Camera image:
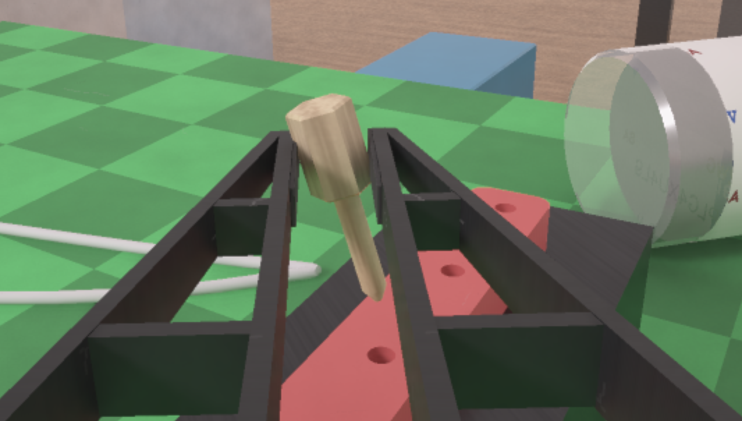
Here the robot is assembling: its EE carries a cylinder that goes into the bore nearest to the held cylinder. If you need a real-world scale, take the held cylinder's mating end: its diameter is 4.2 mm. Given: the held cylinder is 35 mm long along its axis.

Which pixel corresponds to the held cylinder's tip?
(378, 299)

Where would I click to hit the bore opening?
(381, 355)

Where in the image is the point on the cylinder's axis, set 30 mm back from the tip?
(326, 135)

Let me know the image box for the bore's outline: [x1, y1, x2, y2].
[367, 346, 395, 363]

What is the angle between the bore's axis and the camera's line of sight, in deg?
54°

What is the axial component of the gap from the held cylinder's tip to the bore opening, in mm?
11.4 mm

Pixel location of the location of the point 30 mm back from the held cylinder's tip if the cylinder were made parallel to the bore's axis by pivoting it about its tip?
(377, 132)

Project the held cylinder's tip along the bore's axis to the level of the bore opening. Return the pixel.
(378, 355)

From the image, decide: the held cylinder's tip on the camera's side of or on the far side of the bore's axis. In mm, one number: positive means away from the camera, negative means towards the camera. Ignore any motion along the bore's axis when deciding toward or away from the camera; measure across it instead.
-0.2

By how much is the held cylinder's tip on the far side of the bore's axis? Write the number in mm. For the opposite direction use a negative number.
-0.2

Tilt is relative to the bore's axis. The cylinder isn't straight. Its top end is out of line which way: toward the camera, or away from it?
away

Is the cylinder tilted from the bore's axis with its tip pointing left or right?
right

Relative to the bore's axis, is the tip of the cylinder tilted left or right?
right
